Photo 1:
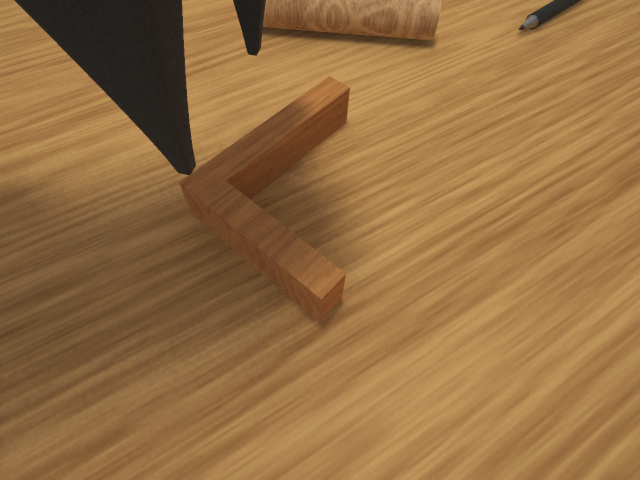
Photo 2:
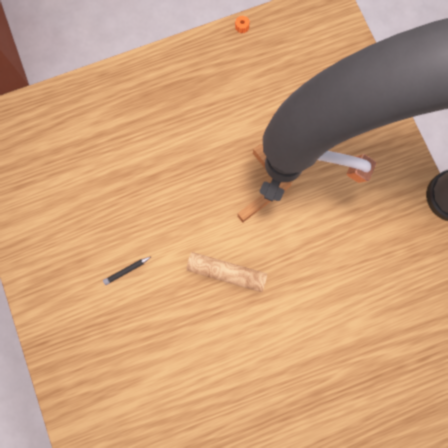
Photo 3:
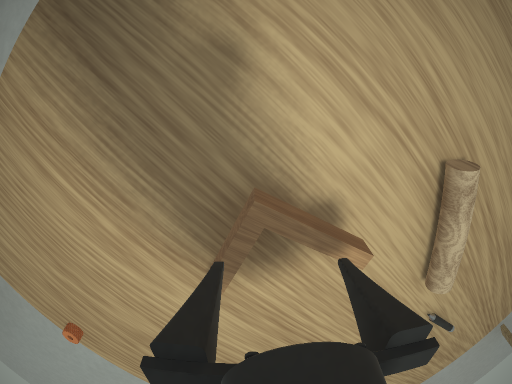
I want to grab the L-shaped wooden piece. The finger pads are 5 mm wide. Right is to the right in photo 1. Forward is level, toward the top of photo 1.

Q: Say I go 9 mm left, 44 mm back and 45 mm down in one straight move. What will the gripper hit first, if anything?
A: The L-shaped wooden piece
